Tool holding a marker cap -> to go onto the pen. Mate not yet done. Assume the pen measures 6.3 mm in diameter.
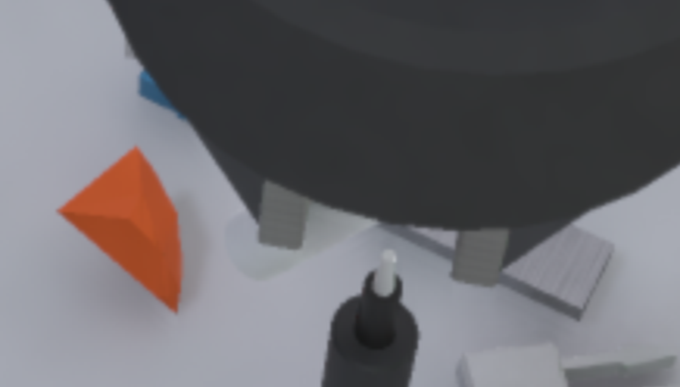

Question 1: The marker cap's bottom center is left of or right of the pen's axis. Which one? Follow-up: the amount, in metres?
left, 0.0189 m
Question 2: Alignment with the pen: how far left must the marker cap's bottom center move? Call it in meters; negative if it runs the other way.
-0.0189
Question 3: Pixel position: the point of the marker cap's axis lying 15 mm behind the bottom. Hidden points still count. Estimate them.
[313, 212]
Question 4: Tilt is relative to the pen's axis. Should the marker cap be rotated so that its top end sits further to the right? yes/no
no
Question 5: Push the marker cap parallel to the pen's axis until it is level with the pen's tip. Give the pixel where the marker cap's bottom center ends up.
[252, 266]
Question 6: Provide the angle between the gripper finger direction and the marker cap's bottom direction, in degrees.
30°
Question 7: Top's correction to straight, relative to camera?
2° away from the camera.
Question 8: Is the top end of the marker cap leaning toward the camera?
Yes
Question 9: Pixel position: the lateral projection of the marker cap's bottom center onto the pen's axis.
[392, 233]
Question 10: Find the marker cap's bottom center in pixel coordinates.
[255, 245]
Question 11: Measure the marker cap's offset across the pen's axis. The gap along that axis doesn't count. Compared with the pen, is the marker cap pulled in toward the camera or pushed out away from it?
Pulled in
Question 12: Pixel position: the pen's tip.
[389, 255]
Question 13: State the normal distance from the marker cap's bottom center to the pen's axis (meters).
0.0197 m
